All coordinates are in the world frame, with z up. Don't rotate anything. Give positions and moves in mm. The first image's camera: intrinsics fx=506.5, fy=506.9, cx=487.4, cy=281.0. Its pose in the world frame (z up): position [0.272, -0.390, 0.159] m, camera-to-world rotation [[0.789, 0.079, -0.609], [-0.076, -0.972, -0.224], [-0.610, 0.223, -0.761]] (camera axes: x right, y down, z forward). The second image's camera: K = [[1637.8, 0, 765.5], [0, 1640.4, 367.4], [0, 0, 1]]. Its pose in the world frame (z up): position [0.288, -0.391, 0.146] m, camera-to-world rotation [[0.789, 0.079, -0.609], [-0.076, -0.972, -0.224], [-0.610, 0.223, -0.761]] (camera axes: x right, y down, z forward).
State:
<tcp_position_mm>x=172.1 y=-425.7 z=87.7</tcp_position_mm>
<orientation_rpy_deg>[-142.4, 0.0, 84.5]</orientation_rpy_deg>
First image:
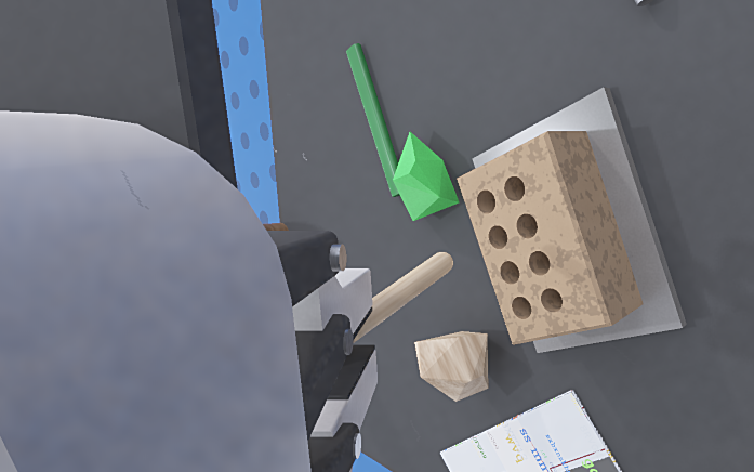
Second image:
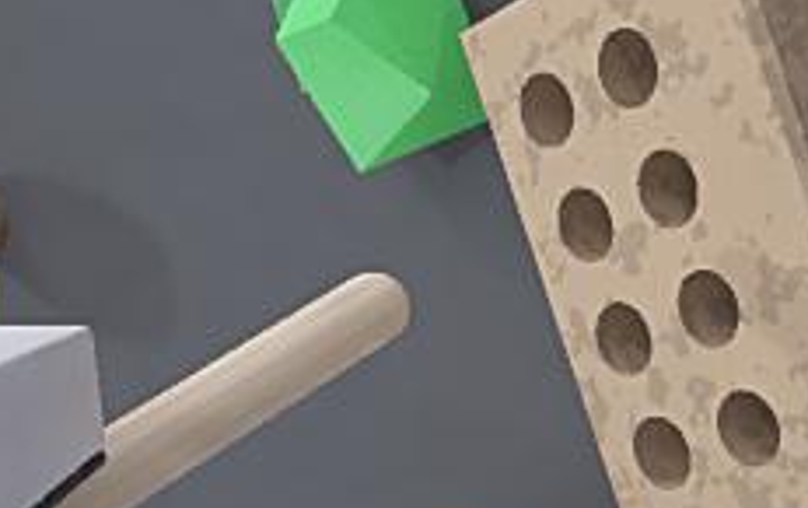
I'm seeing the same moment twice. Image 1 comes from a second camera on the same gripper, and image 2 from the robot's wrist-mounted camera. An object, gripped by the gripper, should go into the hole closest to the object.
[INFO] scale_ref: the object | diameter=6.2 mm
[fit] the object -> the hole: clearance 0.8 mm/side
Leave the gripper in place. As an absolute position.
x=172.1 y=-425.7 z=87.7

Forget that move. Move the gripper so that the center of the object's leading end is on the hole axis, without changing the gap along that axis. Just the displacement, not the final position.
x=-0.8 y=2.0 z=0.0

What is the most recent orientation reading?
[-142.4, 0.0, 84.5]
